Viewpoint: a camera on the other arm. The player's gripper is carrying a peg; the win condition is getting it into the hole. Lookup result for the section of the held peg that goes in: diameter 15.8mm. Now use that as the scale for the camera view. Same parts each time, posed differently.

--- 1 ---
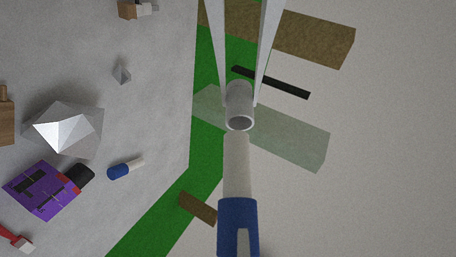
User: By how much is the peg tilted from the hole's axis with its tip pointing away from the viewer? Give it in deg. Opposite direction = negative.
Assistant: -6
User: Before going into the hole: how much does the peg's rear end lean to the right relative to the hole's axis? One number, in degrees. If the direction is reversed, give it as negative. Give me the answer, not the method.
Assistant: 0
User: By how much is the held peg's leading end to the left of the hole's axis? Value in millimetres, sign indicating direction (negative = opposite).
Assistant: 2.4
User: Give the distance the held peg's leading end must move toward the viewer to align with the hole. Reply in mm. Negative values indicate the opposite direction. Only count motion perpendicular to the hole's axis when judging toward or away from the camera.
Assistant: -3.7
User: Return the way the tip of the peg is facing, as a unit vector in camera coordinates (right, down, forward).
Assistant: [0.01, -0.88, 0.48]

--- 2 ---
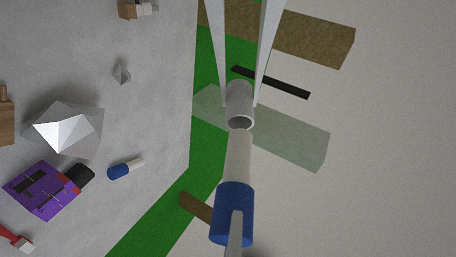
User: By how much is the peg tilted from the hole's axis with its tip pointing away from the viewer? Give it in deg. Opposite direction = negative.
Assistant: 8
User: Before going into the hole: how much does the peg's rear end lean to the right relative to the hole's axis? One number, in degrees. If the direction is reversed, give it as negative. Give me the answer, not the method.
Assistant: -5
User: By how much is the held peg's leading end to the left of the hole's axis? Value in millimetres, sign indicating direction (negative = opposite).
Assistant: -0.5
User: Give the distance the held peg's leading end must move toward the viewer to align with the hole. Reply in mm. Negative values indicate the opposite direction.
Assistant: 4.3
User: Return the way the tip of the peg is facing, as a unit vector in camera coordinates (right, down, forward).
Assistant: [0.12, -0.74, 0.66]

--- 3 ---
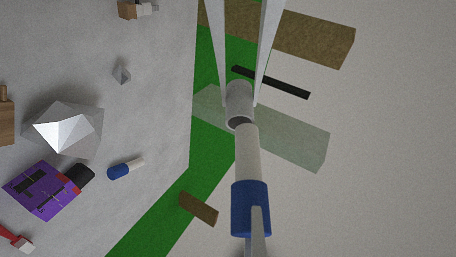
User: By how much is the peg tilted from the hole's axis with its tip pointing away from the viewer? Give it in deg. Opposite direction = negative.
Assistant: 0
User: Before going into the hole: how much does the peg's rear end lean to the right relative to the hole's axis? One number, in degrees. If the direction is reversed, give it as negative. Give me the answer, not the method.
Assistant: 0
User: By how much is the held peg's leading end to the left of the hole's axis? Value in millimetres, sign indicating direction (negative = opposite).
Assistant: -4.4
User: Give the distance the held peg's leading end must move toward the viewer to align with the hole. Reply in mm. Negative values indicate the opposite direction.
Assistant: 3.8
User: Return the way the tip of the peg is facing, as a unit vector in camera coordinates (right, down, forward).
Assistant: [0.01, -0.83, 0.56]

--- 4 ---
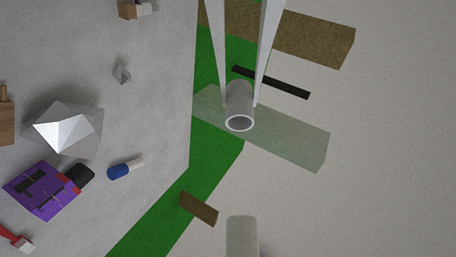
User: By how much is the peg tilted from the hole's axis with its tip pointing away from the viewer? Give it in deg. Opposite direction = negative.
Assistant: 0
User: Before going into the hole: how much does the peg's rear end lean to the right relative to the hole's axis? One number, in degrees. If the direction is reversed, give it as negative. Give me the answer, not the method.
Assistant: 0
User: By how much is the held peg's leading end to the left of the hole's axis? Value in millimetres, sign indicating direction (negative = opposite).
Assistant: 0.0
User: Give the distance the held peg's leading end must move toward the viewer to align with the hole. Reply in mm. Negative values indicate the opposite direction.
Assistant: 0.0
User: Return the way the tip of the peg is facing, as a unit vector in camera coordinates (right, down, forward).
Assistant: [0.01, -0.83, 0.56]

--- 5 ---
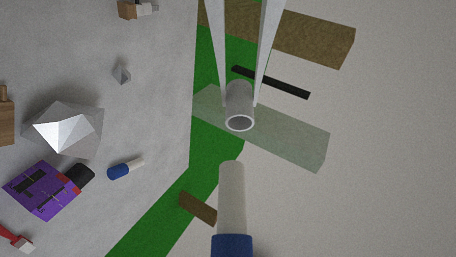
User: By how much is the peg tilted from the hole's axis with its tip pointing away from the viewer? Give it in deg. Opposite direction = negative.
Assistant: 0
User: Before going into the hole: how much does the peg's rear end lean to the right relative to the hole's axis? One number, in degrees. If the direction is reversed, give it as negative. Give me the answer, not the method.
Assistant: 0
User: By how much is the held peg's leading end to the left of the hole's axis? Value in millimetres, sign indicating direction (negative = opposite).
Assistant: 5.2
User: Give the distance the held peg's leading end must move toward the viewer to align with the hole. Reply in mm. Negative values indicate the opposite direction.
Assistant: 5.0
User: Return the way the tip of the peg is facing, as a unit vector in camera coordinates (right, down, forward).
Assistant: [0.01, -0.83, 0.56]

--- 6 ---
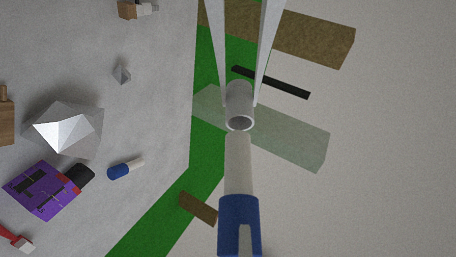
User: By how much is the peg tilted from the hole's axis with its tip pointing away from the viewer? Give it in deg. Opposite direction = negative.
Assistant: 0
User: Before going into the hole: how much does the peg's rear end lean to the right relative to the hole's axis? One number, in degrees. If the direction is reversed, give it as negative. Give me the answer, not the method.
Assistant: 0
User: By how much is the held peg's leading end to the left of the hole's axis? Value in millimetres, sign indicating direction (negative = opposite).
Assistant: 1.5
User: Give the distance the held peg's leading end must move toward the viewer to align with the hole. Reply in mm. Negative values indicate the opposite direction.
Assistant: -2.6
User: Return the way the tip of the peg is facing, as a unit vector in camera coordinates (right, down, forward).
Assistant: [0.01, -0.83, 0.56]

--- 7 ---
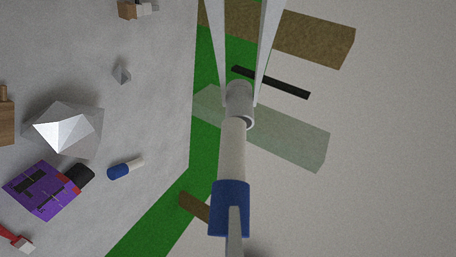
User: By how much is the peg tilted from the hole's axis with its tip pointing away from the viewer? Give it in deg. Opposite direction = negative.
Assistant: -5
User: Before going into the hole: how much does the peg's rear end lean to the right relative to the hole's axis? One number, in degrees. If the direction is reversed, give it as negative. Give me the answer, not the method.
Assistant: -3
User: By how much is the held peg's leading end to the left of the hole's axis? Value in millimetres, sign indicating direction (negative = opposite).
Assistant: 3.7
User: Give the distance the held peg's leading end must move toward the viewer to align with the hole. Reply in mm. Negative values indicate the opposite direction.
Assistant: -5.4
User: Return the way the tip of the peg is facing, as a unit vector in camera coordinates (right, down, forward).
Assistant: [0.06, -0.87, 0.48]

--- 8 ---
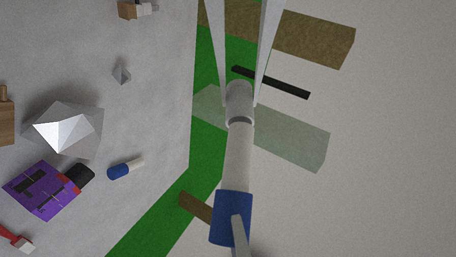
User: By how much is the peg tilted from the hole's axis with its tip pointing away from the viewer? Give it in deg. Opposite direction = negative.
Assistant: -13
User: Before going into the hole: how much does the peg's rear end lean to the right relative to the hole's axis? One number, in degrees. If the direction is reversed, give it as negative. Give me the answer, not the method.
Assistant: -8
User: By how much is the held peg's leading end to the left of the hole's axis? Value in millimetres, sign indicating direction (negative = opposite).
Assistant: -1.3
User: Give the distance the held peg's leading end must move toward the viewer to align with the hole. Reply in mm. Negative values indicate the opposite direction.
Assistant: -7.6
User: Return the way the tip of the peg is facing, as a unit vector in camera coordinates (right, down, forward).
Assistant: [0.13, -0.93, 0.35]
